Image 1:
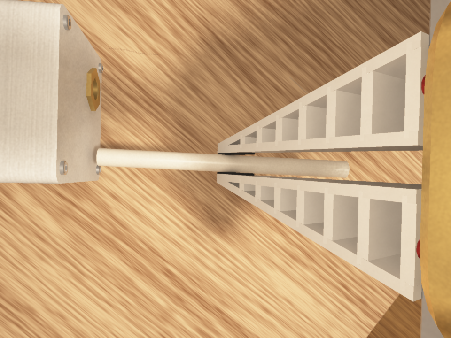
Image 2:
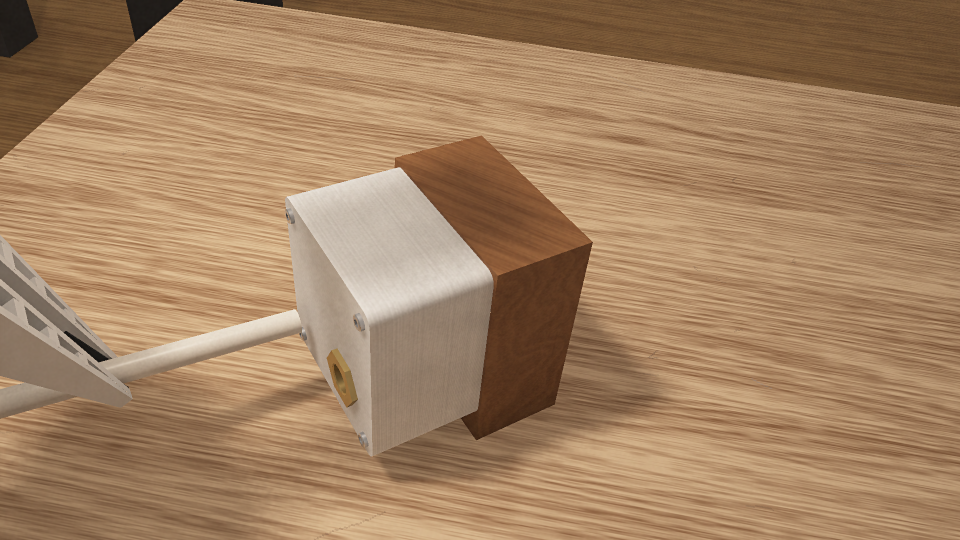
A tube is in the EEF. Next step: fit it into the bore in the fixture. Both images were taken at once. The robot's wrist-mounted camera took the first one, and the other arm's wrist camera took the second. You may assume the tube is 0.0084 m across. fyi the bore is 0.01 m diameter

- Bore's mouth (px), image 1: (95, 89)
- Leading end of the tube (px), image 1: (99, 156)
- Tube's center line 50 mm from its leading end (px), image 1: (205, 162)
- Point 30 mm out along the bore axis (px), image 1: (161, 92)
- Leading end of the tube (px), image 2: (297, 321)
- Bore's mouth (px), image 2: (339, 379)
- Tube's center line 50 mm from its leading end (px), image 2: (144, 363)
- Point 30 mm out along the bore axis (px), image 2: (246, 414)
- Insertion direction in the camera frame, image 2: [0.85, -0.29, 0.43]
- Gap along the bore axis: 1.7 mm
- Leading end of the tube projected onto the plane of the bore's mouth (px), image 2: (302, 319)
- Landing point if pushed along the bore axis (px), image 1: (95, 156)

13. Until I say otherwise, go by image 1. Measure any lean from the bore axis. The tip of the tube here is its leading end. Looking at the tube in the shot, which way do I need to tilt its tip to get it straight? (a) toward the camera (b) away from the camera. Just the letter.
a

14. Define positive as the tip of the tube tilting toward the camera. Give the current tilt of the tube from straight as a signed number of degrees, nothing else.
-3

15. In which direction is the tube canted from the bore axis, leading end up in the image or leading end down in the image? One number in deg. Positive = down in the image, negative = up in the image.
-1

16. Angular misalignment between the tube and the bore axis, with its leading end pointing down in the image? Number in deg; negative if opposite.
-1

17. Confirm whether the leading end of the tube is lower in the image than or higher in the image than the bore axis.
Lower

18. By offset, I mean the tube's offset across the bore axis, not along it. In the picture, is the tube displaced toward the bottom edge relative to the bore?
Yes

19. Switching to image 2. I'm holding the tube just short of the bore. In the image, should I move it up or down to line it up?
down

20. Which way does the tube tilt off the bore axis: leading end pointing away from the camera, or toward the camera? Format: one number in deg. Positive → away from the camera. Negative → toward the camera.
1

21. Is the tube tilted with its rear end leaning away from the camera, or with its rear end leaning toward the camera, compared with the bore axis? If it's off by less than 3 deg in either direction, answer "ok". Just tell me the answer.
ok
